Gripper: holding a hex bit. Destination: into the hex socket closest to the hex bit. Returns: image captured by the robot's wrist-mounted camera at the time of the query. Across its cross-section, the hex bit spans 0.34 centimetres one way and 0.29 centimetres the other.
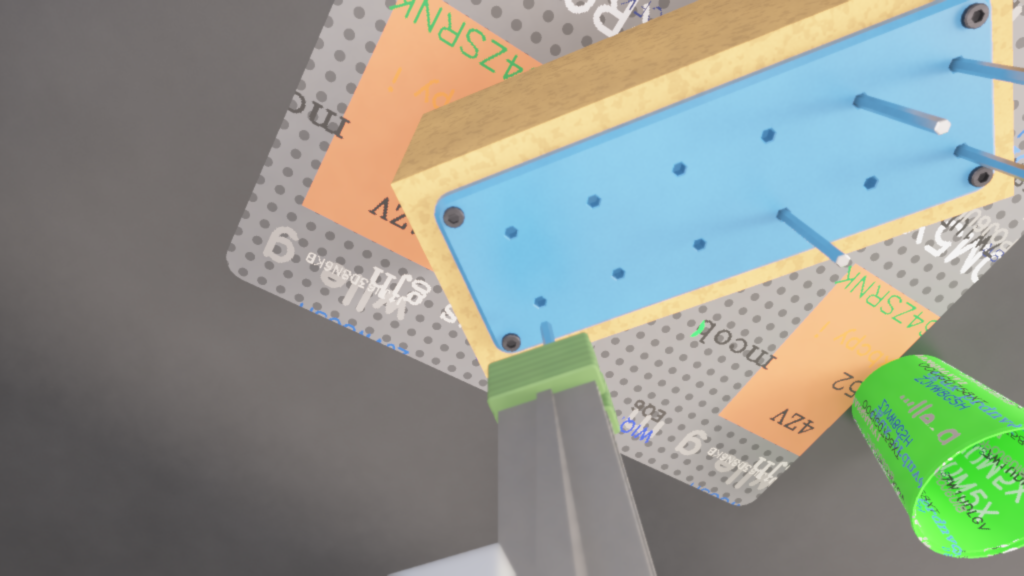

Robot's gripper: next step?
Swing the hex bit's back end 2° nearer to the camera, pivoting on its tip. Roll it 3° anticlockwise, as seen from its back end. Shift the hex bit 1.4 mm nearer to the camera. Then slide it straight in.
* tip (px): [545, 325]
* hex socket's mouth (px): [540, 302]
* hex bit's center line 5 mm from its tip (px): [547, 335]
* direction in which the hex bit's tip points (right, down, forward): [-0.07, -0.48, 0.88]
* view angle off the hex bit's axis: 33°
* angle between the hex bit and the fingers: 3°
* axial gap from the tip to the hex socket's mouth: 11.3 mm
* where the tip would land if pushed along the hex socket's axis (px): [542, 306]
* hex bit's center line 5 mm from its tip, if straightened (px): [547, 334]
